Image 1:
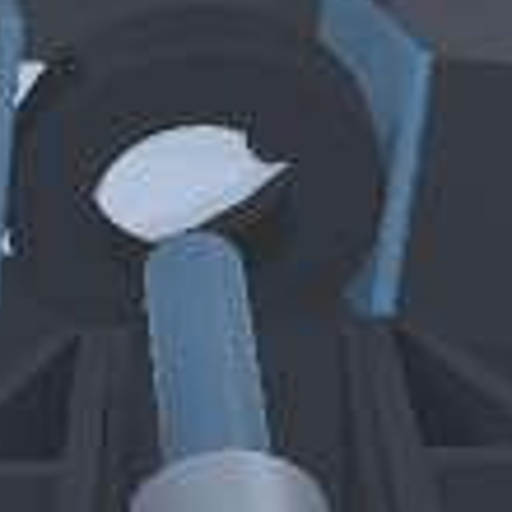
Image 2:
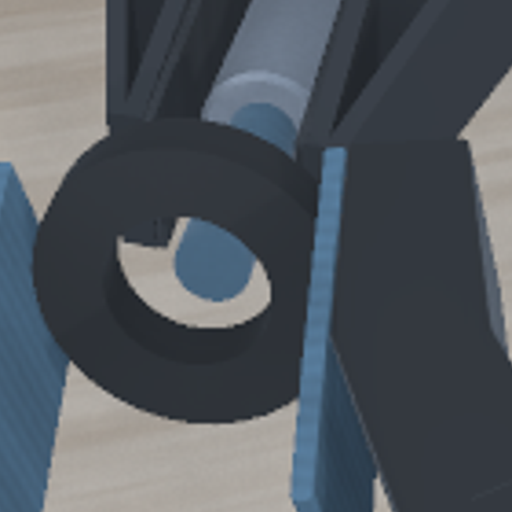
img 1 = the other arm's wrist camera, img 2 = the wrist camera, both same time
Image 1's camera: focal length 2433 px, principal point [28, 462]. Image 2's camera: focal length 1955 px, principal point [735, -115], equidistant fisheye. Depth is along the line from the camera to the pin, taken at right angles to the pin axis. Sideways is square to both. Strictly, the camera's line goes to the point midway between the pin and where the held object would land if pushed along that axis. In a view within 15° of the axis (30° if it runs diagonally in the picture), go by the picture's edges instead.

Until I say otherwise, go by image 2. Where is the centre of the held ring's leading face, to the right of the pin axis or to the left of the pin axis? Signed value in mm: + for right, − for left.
-1.2
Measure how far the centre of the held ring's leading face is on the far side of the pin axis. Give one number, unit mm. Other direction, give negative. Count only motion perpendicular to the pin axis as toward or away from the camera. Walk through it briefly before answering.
Image 2: leading end at [199, 256], pin at [211, 267]
Image 1: leading end at [195, 212], pin at [193, 270]
Let g be the gap along the axis, d the offset away from image 2's camera, and s the offset to the right in image 2
s ≈ -1.2 mm
In image 2 it looks -0.4 mm out along the axis: 0.56 g + 0.83 d + 0.01 s = -0.4
In image 1 it looks 3.6 mm out along the axis: 0.62 g - 0.77 d - 0.18 s = 3.6
Solving: g = 2.7 mm, d = -2.3 mm
=> -2.3
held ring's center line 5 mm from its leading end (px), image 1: [189, 165]
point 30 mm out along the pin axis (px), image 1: [160, 12]
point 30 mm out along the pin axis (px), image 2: [124, 508]
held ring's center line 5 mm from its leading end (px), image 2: [186, 291]
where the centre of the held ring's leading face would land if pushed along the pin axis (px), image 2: [206, 239]
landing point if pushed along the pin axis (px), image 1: [199, 237]
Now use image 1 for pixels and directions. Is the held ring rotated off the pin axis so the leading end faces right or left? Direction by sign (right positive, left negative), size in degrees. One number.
0
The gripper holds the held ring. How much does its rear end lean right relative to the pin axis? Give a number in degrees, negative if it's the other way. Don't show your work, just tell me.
0
